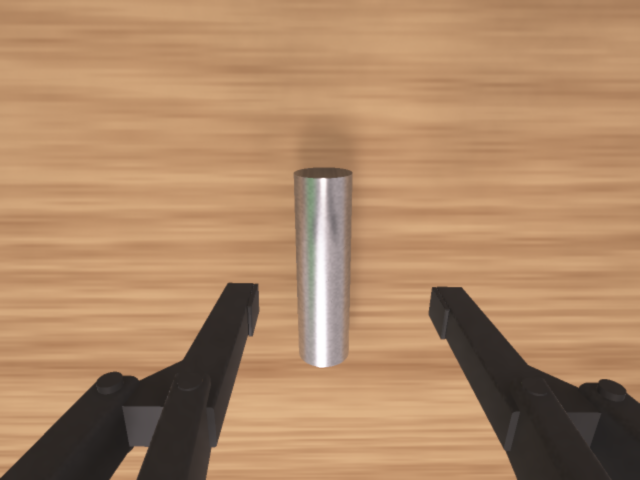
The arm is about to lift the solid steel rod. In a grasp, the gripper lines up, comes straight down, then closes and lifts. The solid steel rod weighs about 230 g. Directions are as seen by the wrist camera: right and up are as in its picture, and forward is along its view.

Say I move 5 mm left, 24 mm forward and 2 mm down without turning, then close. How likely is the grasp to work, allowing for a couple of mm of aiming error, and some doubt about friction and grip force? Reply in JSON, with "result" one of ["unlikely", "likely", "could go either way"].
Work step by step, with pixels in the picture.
Open fingertips: (255, 293) and (398, 295)
Their height above the table: 26 mm
Way in: clear.
Between the pads: nothing. They close 5 mm short of it.
Answer: {"result": "unlikely"}

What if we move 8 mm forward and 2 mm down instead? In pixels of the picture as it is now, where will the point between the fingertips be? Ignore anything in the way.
(343, 301)

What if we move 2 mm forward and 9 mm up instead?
(344, 271)

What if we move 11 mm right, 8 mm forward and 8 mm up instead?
(375, 271)

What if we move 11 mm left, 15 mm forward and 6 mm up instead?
(310, 276)

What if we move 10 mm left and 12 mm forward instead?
(313, 293)

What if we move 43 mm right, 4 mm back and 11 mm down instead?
(488, 337)
